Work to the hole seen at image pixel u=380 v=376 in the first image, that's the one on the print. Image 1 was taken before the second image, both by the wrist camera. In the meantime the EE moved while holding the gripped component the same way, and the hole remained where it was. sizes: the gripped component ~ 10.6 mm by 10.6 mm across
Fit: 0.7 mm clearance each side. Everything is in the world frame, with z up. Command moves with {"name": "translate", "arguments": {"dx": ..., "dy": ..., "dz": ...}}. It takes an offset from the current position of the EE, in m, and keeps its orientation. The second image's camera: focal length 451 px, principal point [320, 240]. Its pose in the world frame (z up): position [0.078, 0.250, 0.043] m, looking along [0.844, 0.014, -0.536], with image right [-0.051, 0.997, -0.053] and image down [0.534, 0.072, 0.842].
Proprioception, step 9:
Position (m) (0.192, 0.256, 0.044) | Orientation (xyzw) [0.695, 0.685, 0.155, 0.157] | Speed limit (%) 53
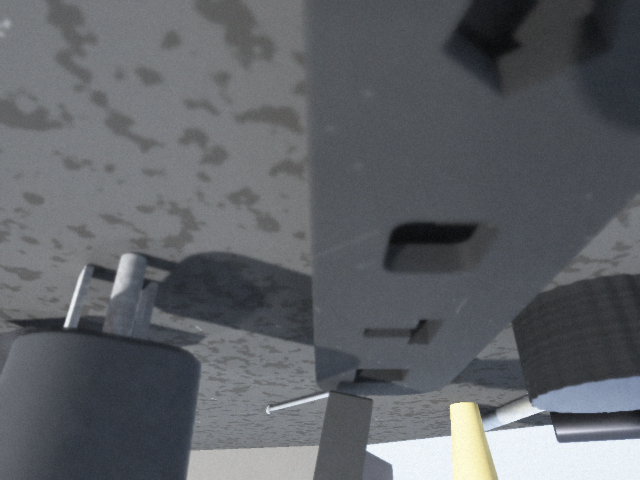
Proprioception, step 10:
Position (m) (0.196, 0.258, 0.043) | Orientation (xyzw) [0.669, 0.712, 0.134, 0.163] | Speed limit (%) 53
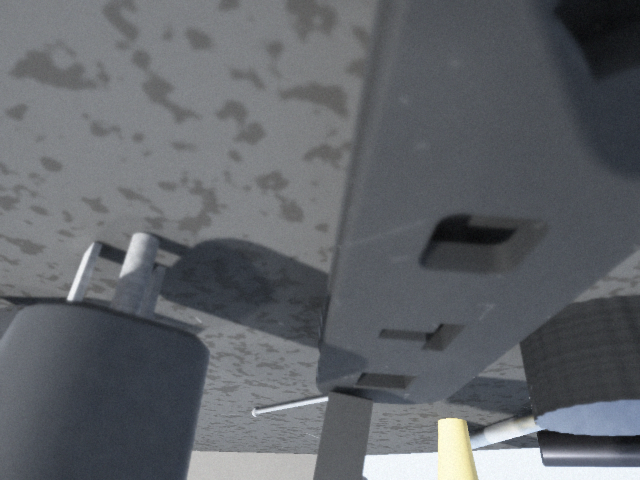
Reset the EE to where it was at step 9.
{"name": "translate", "arguments": {"dx": -0.004, "dy": -0.002, "dz": 0.001}}
